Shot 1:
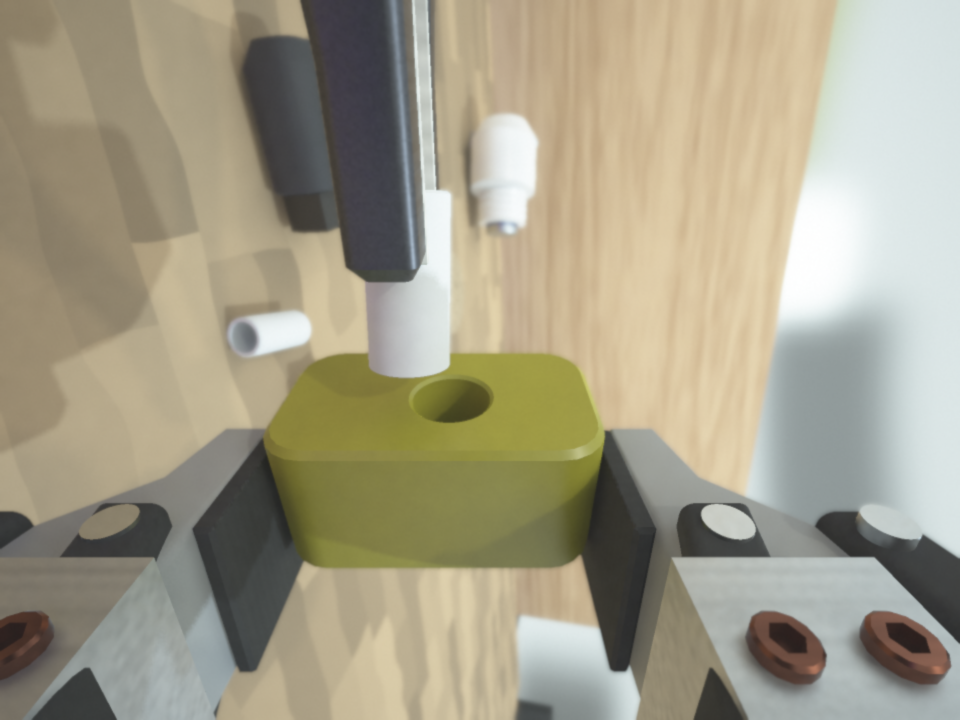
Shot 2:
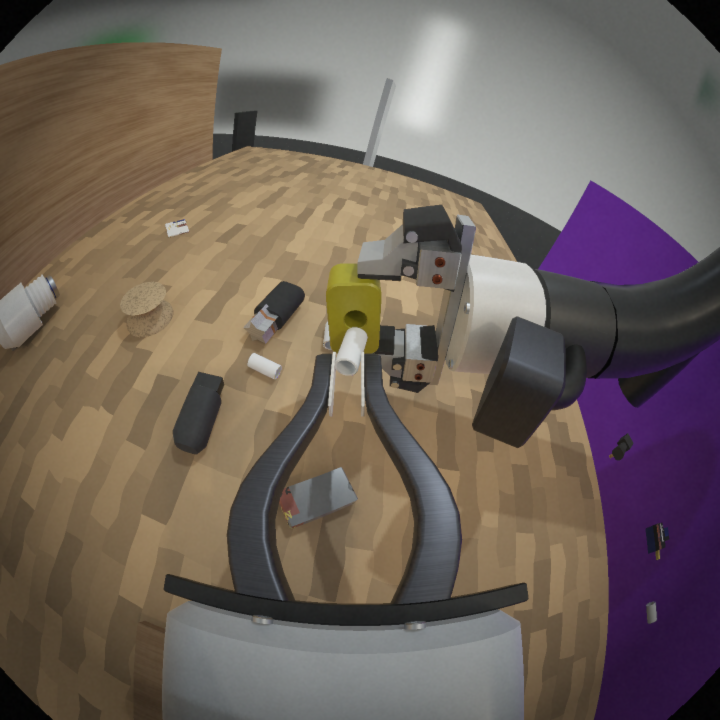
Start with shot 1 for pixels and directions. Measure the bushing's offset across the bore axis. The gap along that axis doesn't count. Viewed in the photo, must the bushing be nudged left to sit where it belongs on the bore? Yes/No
No
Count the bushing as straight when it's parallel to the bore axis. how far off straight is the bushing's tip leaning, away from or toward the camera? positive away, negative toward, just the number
-11°
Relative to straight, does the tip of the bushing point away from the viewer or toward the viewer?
toward
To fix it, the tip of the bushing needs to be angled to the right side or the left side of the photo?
It needs to be angled to the right side.
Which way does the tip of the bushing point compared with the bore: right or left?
Left
